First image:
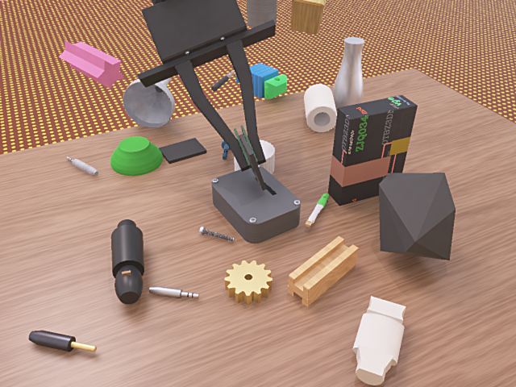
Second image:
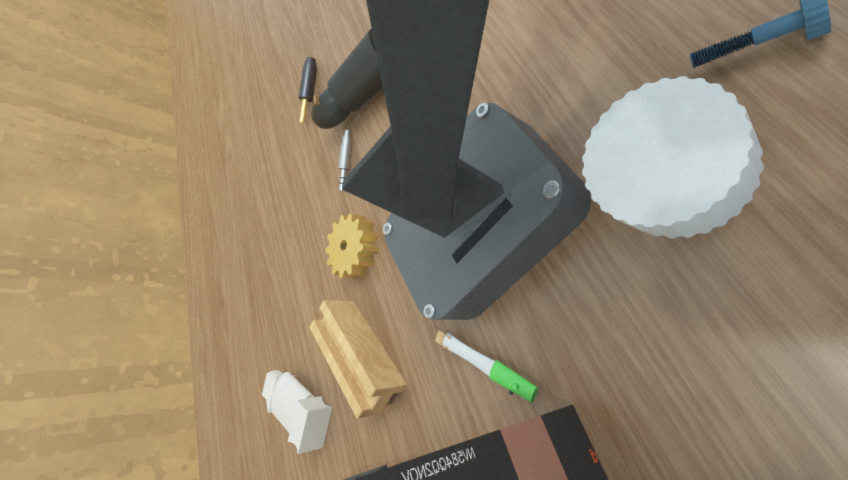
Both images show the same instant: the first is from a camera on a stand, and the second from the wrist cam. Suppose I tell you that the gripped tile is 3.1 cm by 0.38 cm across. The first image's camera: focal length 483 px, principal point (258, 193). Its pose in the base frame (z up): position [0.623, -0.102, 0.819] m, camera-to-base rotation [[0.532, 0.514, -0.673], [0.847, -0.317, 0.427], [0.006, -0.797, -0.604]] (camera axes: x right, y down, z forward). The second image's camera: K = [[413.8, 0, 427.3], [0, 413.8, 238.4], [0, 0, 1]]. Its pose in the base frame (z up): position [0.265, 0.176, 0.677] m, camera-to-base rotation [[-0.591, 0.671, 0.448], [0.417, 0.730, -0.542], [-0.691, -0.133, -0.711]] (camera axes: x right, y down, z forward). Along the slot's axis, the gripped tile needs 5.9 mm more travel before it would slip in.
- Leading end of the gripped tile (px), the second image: (472, 213)
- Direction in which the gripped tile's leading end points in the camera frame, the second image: [0.78, 0.36, 0.51]
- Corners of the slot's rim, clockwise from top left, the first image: (254, 178), (258, 176), (277, 193), (272, 195)
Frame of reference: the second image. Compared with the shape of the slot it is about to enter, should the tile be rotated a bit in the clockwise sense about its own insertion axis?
No
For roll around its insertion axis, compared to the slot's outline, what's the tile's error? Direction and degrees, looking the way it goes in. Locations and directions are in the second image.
Clockwise 14.4°
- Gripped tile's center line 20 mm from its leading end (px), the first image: (253, 164)
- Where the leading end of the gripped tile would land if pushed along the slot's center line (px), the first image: (259, 184)
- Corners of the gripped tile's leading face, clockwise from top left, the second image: (444, 230), (502, 185), (504, 193), (445, 238)
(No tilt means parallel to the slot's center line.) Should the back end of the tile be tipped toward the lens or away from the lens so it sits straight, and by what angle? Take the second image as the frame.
Toward the lens, 15.0°
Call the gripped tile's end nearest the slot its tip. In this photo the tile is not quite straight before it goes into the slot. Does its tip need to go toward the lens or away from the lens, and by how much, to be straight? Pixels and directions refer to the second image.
Away from the lens, 15.0°
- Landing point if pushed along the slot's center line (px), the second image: (482, 216)
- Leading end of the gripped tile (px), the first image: (259, 179)
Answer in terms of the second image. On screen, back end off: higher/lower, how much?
Higher, 10.3°
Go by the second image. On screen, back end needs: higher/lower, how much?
Lower, 10.3°
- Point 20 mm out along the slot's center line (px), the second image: (444, 223)
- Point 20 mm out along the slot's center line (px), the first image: (265, 167)
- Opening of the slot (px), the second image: (480, 231)
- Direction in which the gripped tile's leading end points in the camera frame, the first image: [0.26, 0.66, 0.70]
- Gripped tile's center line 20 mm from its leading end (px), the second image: (429, 190)
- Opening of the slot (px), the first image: (265, 185)
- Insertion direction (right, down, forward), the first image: [-0.01, 0.80, 0.60]
